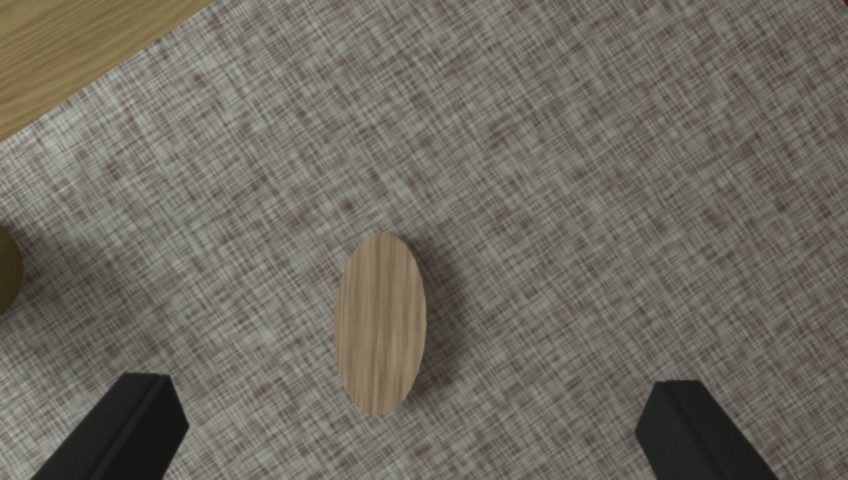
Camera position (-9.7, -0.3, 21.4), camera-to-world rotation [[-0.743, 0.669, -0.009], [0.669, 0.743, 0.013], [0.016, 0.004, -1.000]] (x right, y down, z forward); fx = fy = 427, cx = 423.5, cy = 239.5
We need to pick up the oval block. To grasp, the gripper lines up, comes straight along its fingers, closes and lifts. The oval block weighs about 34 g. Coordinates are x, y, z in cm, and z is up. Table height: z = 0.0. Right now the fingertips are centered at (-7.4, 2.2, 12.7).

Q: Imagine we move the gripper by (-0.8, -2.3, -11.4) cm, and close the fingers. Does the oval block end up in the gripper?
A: Yes.

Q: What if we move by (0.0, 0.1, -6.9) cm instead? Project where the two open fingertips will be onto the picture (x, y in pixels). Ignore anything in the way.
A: (288, 332) and (547, 335)

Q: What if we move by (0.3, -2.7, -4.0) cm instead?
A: (186, 290) and (505, 295)

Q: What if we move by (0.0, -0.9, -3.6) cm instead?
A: (229, 330) and (557, 335)

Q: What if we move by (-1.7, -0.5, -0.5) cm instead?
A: (236, 320) and (672, 327)

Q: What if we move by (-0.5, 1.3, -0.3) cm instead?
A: (244, 425) and (691, 430)
